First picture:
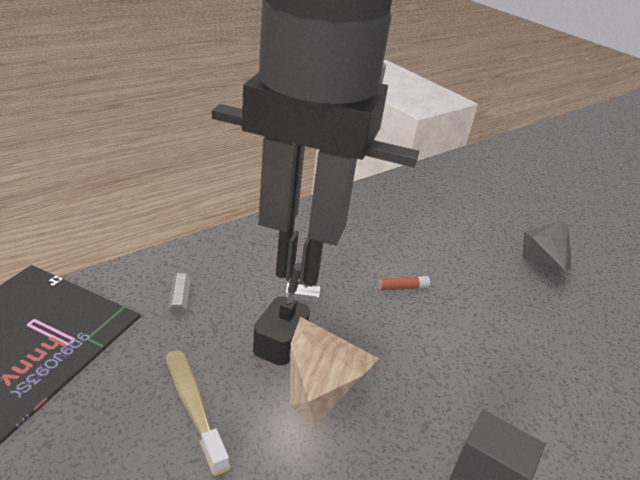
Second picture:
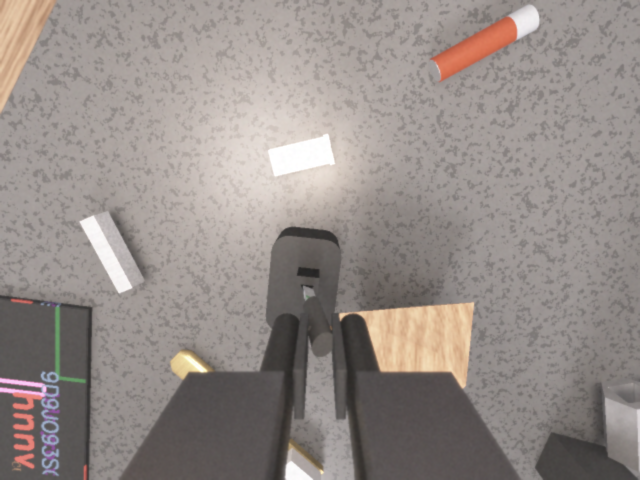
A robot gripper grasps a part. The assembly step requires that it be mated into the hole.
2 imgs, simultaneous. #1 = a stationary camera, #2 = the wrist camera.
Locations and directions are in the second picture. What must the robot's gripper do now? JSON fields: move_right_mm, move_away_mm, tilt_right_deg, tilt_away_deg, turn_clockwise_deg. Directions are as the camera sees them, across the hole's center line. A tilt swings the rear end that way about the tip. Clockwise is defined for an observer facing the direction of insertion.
{"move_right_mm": 0.0, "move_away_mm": -0.1, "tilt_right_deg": -10, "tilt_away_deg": -5, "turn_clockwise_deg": -19}
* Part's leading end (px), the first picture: [288, 301]
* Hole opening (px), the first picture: [288, 302]
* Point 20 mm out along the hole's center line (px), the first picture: [290, 281]
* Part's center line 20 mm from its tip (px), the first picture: [294, 283]
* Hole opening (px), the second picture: [306, 288]
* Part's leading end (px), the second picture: [306, 290]
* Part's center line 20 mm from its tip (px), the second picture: [314, 314]
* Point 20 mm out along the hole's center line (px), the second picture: [304, 308]
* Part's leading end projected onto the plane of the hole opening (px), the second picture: [306, 289]
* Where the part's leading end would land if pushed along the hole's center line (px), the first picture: [288, 302]
